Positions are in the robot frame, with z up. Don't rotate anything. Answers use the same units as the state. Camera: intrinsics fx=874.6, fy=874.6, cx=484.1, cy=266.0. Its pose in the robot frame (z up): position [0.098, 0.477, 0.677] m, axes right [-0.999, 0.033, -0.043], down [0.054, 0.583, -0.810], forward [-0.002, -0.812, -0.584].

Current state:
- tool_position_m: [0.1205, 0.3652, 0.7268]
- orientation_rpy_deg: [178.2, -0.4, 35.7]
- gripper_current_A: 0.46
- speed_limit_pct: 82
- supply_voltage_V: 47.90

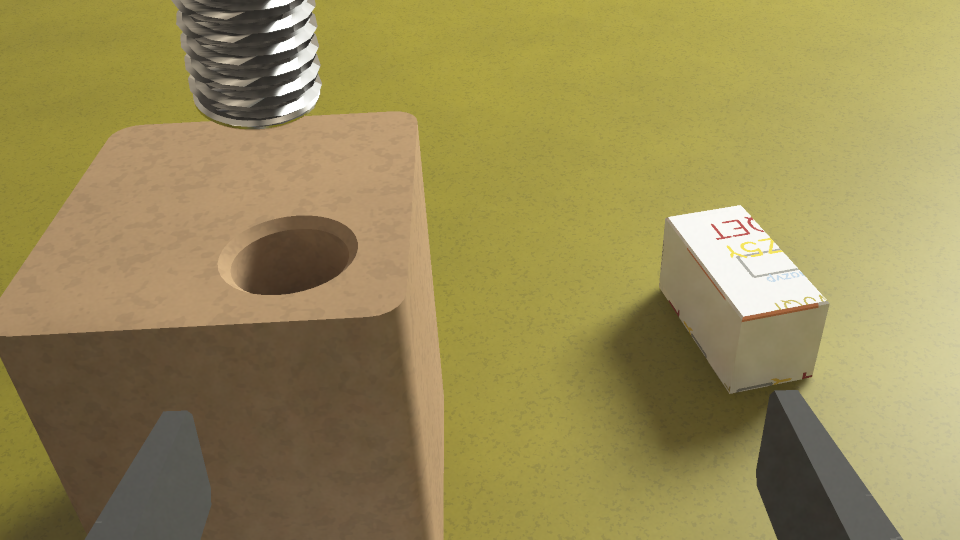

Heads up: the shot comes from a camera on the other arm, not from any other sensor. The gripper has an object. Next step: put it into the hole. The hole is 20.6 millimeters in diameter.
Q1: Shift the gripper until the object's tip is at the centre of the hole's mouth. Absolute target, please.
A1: [0.1206, 0.3662, 0.6979]
